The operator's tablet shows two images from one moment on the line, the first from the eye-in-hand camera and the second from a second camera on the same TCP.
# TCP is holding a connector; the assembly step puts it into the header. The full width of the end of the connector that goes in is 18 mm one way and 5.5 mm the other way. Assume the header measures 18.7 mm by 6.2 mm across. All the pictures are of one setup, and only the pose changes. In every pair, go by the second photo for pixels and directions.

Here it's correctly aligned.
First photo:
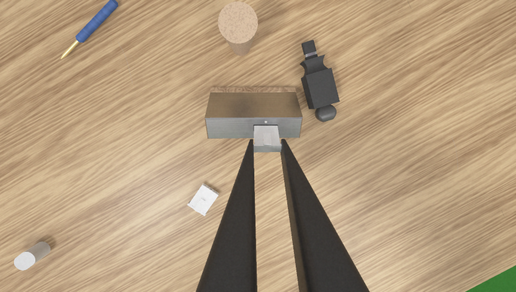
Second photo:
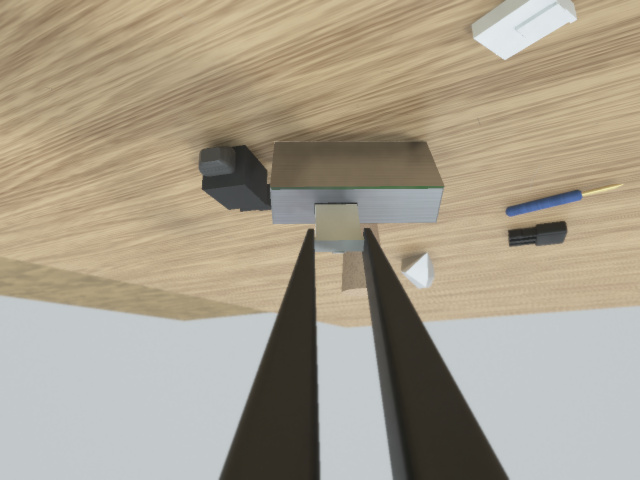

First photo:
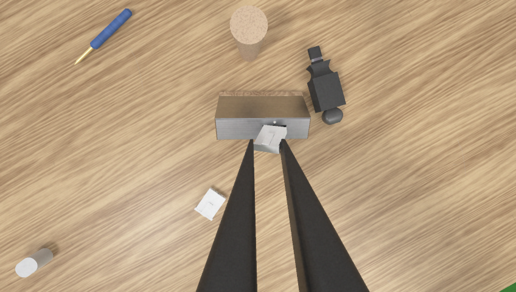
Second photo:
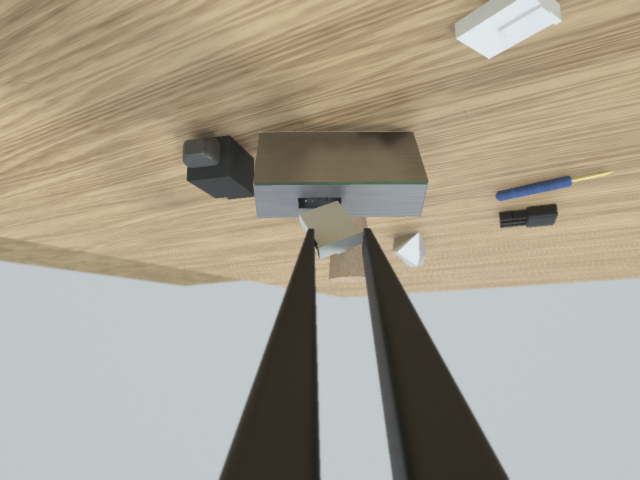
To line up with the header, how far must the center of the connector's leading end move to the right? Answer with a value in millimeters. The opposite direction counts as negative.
0.6

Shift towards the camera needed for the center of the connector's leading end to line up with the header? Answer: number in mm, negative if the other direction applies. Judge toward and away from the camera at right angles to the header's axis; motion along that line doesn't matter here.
2.0

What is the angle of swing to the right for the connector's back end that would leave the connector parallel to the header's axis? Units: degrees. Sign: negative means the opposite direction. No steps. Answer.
-21

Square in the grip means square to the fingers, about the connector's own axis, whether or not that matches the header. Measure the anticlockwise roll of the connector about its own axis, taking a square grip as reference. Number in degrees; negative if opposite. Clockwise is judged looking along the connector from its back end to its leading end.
7

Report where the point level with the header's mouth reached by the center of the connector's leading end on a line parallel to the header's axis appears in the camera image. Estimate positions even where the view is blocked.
[318, 206]

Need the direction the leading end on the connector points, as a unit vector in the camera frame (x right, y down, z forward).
[-0.38, -0.59, 0.71]

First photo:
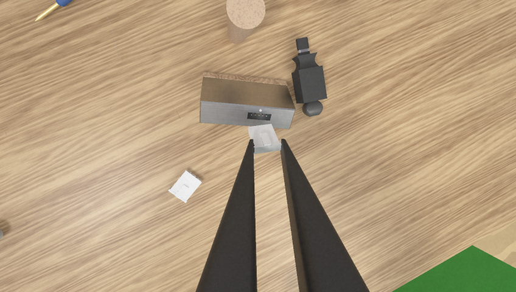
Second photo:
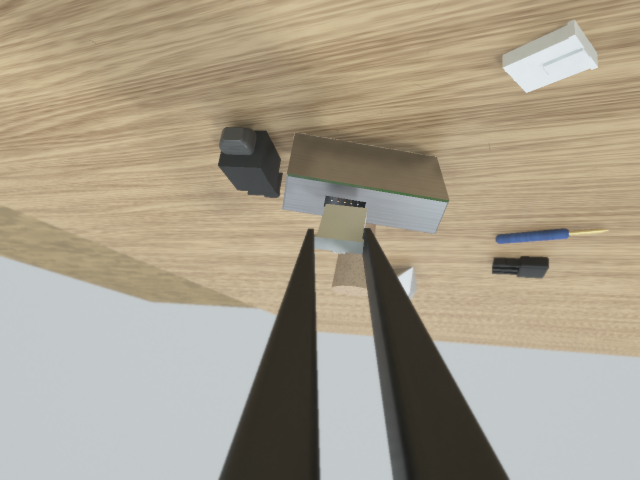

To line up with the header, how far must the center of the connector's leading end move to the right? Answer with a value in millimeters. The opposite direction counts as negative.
-0.7

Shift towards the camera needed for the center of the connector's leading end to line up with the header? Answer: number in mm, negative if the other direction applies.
-3.6

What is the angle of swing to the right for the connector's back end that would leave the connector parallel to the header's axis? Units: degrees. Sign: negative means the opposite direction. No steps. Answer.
7

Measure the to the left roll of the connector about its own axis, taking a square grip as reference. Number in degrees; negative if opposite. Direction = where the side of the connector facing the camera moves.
0

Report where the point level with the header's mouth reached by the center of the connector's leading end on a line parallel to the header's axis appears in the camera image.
[346, 197]

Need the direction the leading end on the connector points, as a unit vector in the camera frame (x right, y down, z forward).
[0.17, -0.61, 0.77]
